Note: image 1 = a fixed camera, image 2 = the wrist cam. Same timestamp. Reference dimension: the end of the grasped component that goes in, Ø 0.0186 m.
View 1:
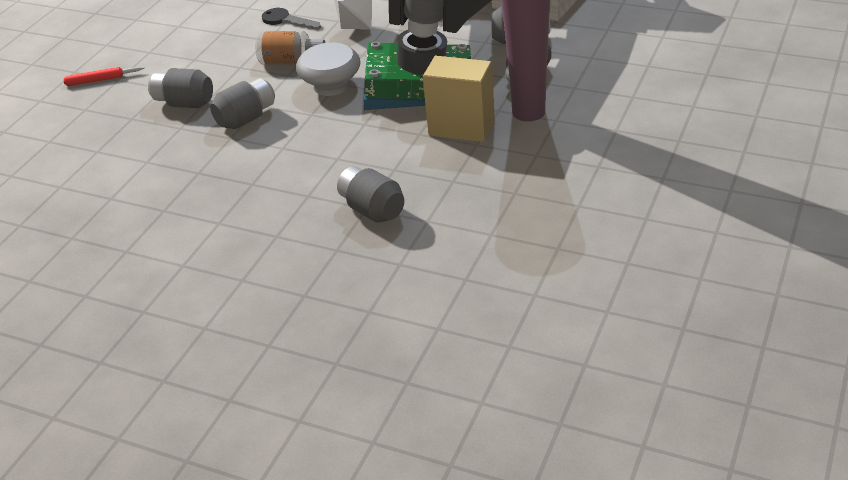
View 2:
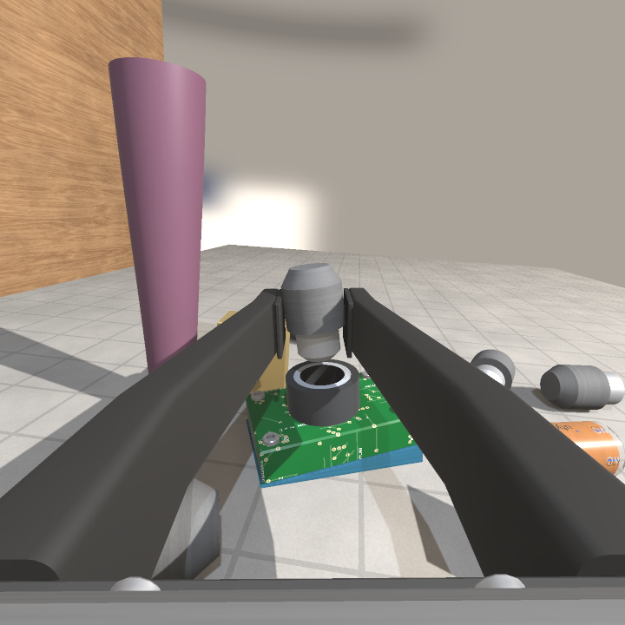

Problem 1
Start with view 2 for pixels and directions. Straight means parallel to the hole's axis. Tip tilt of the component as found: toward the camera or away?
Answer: As found, the tip is tilted 3° toward the camera.

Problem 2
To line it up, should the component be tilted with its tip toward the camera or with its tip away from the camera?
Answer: Tilt it 3° with its tip away from the camera.

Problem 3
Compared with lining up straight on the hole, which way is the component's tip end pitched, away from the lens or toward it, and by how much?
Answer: Toward the lens, 3°

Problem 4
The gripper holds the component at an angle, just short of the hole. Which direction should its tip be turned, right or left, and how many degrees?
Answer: Left, 4 degrees

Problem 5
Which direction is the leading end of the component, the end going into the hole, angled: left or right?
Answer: right

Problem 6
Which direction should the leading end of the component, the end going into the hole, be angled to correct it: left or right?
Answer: left

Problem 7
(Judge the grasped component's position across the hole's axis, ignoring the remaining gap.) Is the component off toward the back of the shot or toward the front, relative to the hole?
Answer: Toward the back
